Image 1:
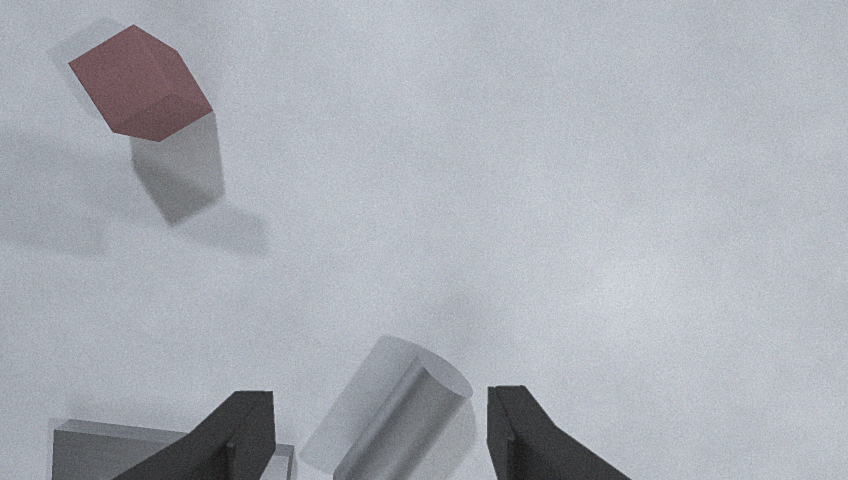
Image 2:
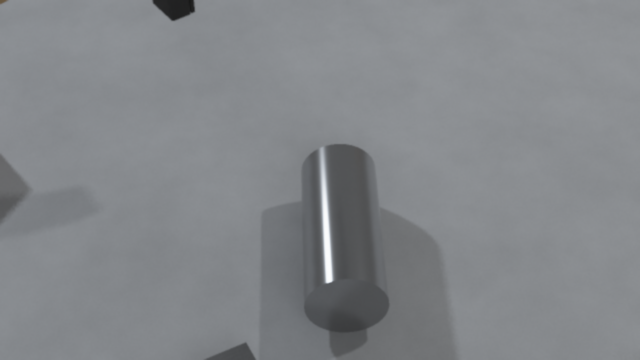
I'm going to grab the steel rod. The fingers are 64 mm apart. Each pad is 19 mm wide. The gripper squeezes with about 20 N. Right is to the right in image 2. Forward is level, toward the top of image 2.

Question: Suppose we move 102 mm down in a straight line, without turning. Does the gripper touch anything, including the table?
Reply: No.
